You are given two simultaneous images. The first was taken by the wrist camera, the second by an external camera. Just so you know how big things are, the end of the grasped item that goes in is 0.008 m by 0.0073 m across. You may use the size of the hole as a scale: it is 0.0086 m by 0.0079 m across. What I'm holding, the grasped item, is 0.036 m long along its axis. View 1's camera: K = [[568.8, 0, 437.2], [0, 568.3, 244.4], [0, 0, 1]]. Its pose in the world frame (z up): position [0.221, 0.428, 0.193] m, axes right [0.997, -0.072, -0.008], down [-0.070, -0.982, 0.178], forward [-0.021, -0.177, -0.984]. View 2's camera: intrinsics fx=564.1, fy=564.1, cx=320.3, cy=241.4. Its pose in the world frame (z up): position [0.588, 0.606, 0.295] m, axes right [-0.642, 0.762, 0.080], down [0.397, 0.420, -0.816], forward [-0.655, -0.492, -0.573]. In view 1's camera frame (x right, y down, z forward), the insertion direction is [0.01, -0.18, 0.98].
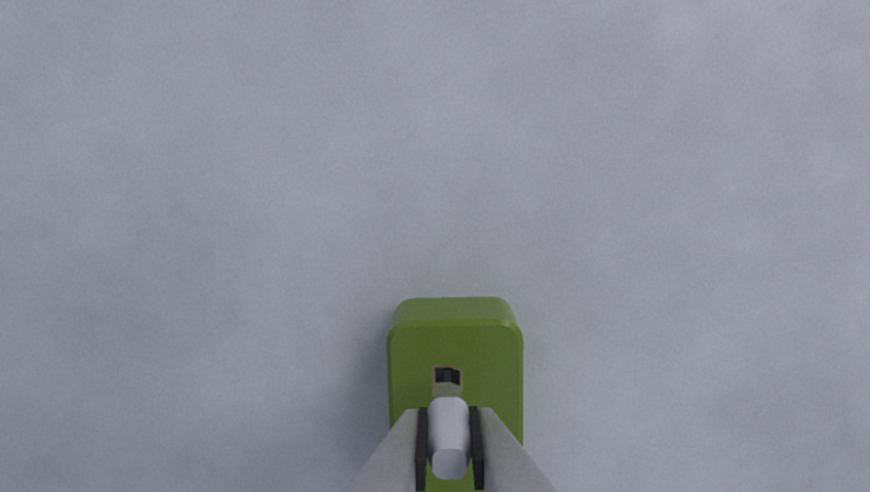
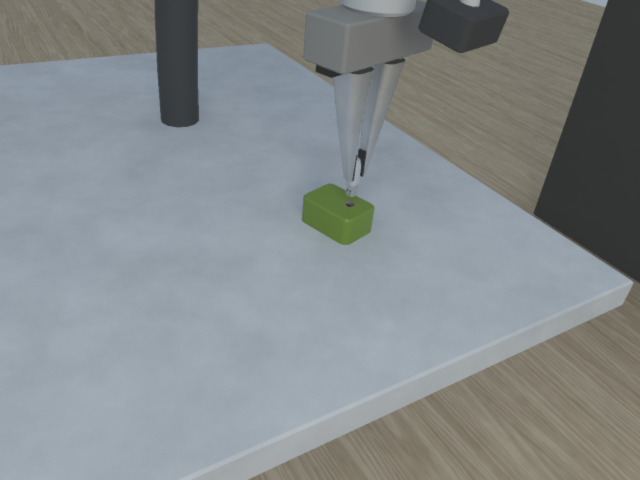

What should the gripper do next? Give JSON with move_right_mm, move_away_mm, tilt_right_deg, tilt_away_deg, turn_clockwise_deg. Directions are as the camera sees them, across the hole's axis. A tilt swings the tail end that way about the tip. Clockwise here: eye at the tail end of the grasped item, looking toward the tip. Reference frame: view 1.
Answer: {"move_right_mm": -0.1, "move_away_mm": 0.0, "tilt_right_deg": 0, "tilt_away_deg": 0, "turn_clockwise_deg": 0}
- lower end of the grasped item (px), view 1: (447, 394)
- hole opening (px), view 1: (447, 380)
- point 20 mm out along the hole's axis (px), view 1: (448, 410)
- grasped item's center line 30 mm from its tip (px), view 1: (449, 449)
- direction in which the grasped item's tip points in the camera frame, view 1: [0.01, -0.18, 0.98]
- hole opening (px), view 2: (349, 204)
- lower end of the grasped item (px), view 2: (350, 194)
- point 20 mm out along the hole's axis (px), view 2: (351, 185)
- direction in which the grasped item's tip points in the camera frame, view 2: [-0.08, 0.82, 0.57]
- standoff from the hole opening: 10.3 mm
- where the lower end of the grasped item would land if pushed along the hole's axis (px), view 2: (349, 204)
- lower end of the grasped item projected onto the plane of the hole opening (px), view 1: (447, 380)
